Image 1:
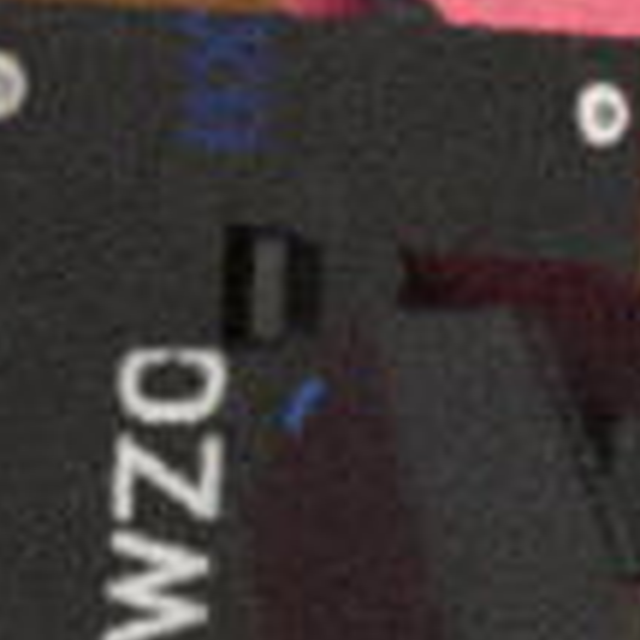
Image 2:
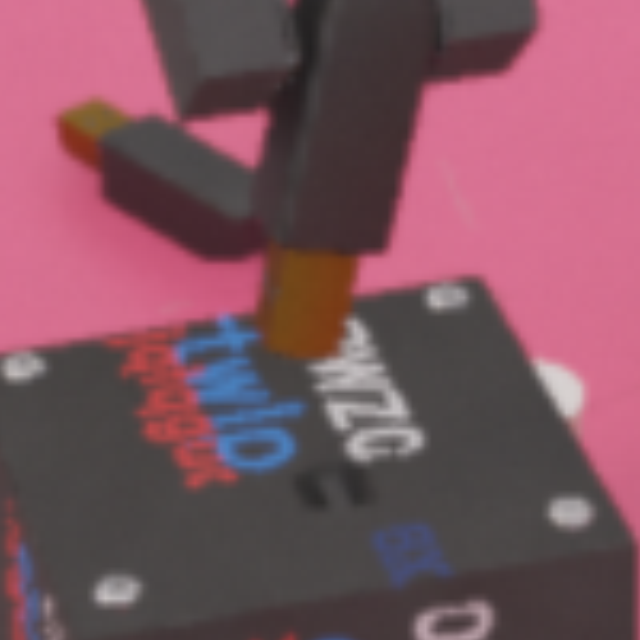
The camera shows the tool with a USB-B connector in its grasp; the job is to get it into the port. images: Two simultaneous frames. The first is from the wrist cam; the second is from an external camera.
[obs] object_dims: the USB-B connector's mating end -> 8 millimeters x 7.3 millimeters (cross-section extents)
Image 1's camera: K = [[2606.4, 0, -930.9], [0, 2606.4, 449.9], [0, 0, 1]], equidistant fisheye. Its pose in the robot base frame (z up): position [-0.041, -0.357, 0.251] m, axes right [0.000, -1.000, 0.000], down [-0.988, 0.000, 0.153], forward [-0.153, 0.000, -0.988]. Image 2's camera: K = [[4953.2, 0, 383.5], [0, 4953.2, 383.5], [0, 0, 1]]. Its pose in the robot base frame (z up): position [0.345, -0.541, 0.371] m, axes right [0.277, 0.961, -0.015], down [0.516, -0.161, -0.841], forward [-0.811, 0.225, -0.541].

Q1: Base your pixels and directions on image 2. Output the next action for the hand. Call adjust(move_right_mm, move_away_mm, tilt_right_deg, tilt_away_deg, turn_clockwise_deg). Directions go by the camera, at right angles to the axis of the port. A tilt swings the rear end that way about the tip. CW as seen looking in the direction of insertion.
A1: adjust(3.7, 1.1, -13, -9, 0)
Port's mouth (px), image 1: (272, 289)
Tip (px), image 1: (454, 317)
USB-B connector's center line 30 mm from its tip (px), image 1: (603, 436)
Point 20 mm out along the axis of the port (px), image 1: (417, 321)
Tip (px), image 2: (293, 342)
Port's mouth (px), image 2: (334, 486)
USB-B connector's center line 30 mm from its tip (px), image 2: (354, 60)
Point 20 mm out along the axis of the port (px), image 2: (330, 317)
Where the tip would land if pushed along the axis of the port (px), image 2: (297, 493)
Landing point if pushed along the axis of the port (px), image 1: (322, 288)
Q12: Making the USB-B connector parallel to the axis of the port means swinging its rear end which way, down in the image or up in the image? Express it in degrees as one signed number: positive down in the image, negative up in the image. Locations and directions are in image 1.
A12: -7.9
